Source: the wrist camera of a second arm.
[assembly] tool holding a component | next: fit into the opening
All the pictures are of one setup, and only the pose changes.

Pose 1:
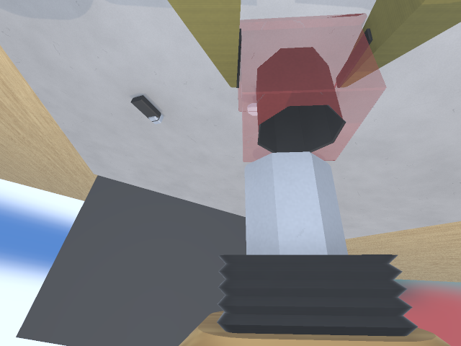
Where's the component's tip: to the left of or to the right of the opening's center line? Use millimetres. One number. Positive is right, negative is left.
-5.5

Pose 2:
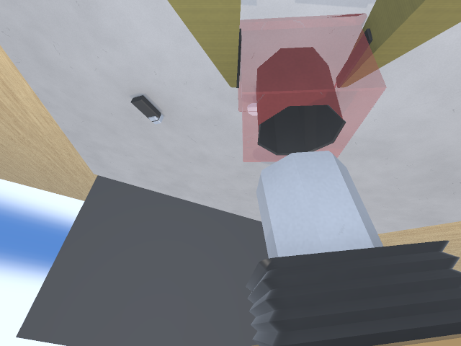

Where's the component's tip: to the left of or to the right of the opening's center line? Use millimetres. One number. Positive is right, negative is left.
-1.9
